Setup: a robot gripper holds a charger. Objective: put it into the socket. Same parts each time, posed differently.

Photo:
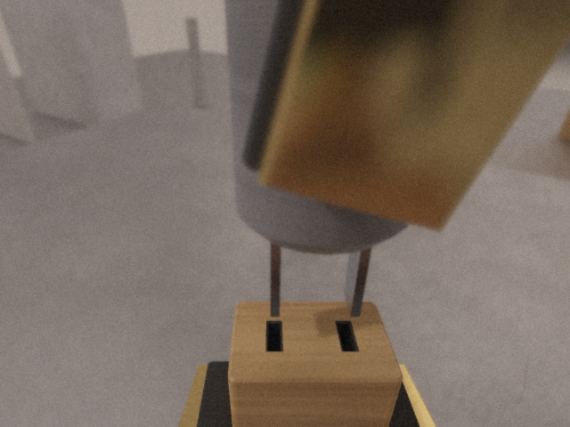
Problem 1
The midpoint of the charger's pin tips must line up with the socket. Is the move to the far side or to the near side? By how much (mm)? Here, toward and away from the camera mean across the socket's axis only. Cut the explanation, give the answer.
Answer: 0.0 mm
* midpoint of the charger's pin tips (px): (312, 305)
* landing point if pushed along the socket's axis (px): (310, 335)
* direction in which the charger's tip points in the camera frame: [0.00, 0.84, 0.55]

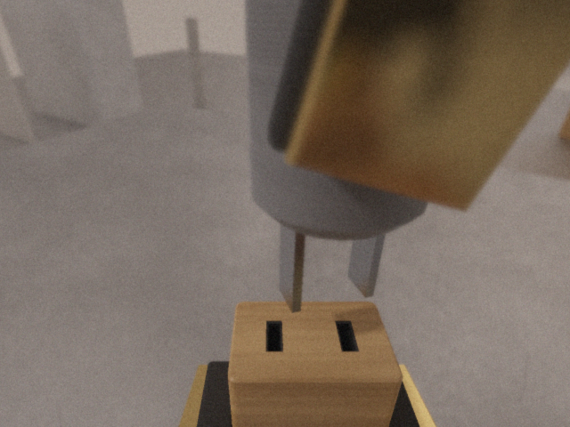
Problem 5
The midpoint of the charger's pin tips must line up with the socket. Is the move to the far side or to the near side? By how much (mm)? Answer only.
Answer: near side, 1.5 mm
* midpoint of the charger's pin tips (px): (325, 294)
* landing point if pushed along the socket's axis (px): (321, 330)
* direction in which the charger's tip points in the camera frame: [0.00, 0.83, 0.55]

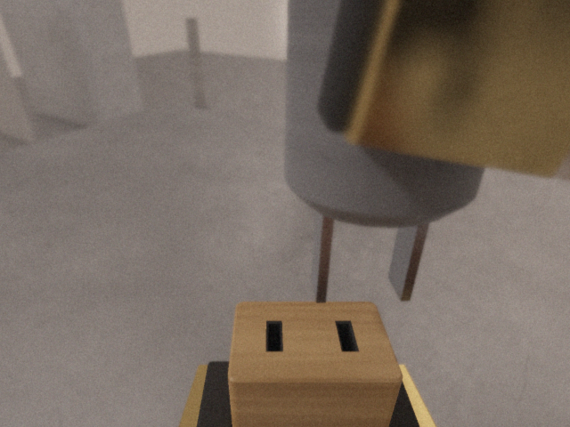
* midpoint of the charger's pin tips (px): (358, 291)
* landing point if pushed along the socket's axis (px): (349, 340)
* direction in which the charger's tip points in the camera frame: [0.00, 0.85, 0.53]
